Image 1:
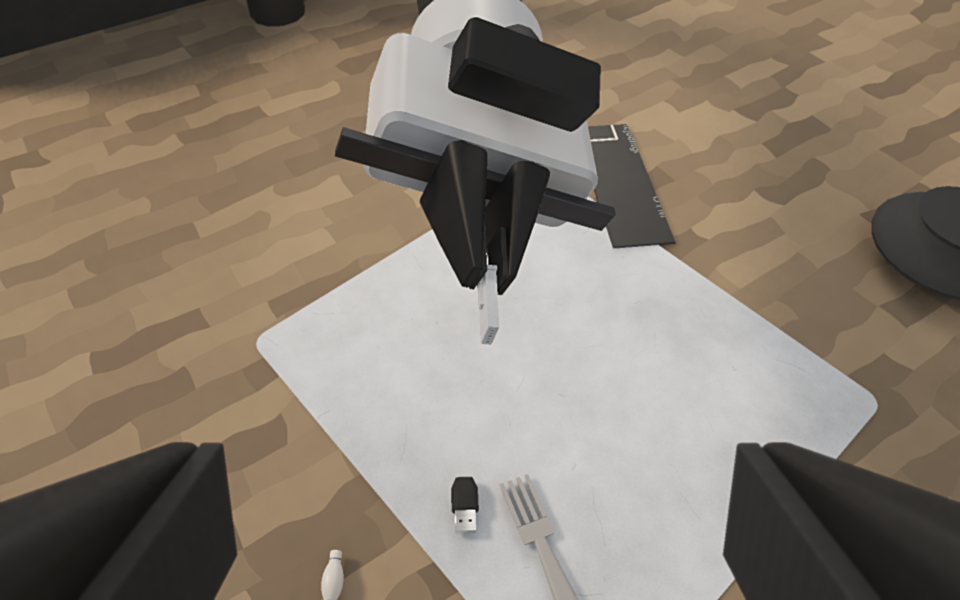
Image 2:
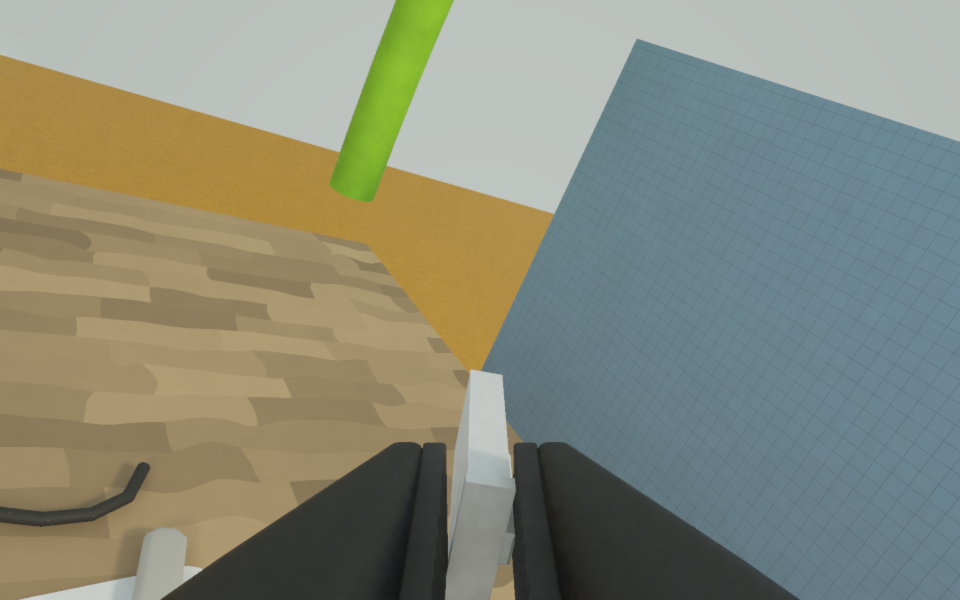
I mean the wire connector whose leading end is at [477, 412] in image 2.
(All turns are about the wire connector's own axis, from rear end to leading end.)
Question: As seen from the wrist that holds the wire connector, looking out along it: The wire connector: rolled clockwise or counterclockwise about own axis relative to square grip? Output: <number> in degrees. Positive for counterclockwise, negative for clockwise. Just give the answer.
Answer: -11
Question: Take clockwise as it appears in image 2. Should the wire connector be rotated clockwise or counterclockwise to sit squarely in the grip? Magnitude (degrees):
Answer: 11° counterclockwise
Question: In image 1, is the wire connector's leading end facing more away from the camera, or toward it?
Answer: toward
